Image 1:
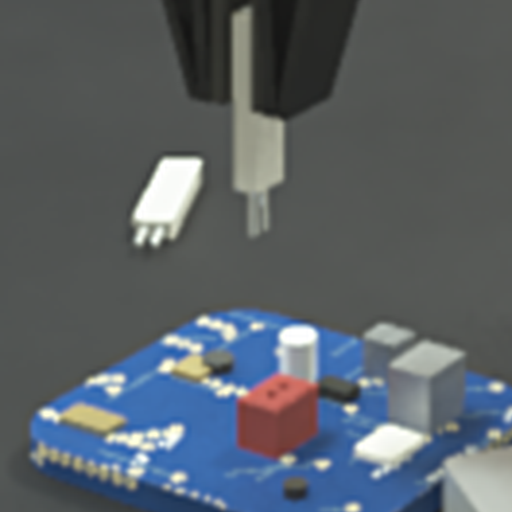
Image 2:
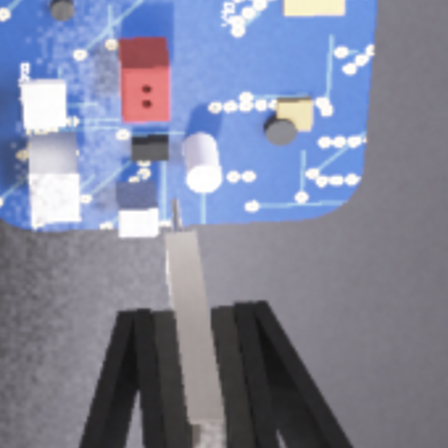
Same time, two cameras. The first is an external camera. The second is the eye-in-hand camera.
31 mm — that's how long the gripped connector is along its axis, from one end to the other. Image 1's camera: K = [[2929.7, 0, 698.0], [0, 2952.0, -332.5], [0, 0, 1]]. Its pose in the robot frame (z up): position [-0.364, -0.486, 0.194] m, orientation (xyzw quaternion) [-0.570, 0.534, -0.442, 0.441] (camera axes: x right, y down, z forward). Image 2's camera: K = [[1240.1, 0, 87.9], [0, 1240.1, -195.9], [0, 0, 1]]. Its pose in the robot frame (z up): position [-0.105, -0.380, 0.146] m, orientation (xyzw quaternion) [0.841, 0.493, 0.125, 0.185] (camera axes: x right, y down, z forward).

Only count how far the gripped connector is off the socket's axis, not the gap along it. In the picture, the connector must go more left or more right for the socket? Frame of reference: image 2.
More left
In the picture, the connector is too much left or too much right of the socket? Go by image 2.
Too much right
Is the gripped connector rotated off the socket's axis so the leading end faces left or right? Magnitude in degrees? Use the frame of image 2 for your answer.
1° left
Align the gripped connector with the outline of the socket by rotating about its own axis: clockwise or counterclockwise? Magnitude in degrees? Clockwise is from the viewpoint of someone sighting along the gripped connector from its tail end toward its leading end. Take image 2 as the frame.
Can't tell exactly from this view: somewhere between 22° clockwise and 8° counterclockwise. I'd look again from closer, or from another side.
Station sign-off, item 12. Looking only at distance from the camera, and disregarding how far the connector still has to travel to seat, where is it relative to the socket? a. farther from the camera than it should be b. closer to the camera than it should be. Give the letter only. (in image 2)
b
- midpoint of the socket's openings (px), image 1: (278, 389)
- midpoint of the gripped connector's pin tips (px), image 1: (259, 231)
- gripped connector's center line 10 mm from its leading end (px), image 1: (258, 159)
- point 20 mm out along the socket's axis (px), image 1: (278, 249)
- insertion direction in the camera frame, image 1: [-0.03, 0.97, 0.22]
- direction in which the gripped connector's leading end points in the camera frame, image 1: [-0.03, 0.98, 0.21]
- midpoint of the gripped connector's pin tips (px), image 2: (175, 209)
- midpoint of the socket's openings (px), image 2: (146, 97)
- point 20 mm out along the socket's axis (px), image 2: (158, 204)
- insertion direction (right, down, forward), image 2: [-0.03, -0.43, 0.90]
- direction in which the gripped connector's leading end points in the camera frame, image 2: [-0.04, -0.44, 0.90]
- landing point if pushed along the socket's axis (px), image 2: (159, 86)
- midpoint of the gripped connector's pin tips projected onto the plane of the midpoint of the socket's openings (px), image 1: (259, 391)
